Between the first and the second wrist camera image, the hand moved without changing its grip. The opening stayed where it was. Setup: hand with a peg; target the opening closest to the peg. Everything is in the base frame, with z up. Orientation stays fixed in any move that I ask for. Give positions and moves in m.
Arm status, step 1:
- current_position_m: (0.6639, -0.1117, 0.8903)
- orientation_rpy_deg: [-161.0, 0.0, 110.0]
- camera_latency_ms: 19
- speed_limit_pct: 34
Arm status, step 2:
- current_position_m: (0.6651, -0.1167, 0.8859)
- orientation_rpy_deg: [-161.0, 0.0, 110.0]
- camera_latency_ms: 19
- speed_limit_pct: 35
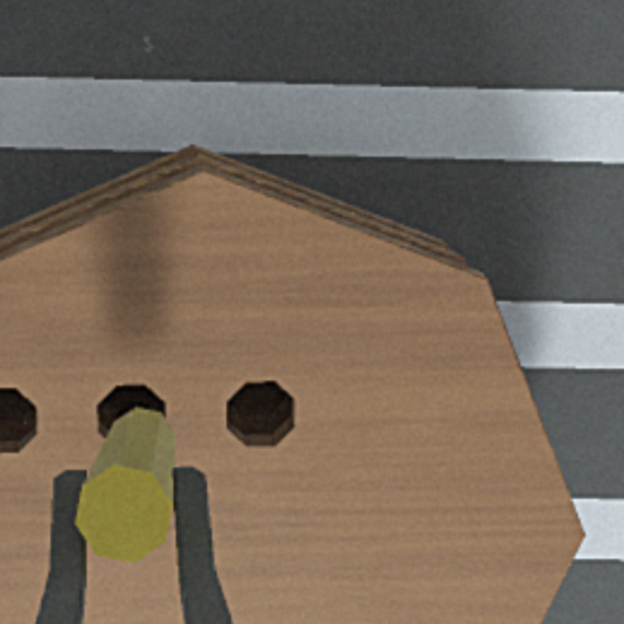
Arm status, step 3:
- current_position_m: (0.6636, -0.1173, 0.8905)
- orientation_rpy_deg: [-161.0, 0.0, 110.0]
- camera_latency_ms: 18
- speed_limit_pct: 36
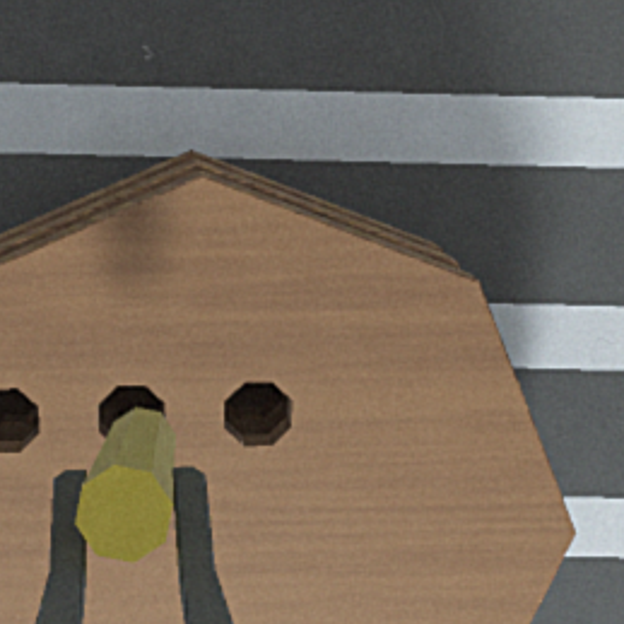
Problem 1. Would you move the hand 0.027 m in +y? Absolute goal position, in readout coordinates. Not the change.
(0.6636, -0.0903, 0.8905)

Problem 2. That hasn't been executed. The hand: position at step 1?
(0.6639, -0.1117, 0.8903)
